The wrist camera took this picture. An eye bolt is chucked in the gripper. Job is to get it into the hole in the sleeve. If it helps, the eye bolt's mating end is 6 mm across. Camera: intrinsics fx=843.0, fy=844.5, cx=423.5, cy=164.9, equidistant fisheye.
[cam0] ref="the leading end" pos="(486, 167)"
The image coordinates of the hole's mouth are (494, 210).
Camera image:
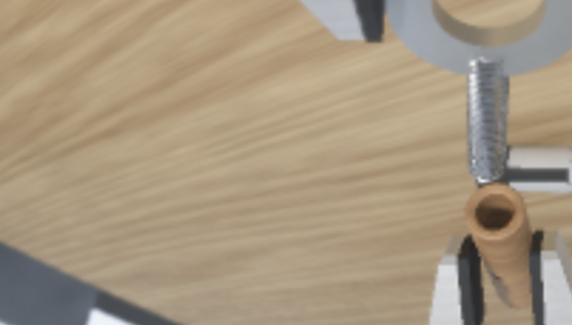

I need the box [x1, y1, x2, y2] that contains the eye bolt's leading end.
[468, 152, 504, 182]

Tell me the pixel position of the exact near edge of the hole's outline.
(500, 227)

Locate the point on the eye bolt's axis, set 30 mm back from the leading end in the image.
(488, 29)

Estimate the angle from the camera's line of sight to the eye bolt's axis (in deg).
36.5 degrees

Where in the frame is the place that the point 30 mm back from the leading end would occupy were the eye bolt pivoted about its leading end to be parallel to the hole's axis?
(451, 61)

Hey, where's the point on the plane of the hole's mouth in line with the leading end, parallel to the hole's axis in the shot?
(496, 199)

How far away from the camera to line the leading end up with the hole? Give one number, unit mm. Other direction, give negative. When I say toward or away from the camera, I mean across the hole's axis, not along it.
-1.7

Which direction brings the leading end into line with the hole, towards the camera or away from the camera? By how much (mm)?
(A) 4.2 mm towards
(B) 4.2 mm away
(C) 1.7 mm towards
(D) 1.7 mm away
C

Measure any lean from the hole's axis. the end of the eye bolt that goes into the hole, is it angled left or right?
left

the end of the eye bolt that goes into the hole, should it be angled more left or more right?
right

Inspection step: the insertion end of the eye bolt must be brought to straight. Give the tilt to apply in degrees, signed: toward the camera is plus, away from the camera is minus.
-6.8°

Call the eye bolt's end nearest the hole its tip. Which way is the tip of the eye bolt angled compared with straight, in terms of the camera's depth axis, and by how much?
Toward the camera, 6.8°
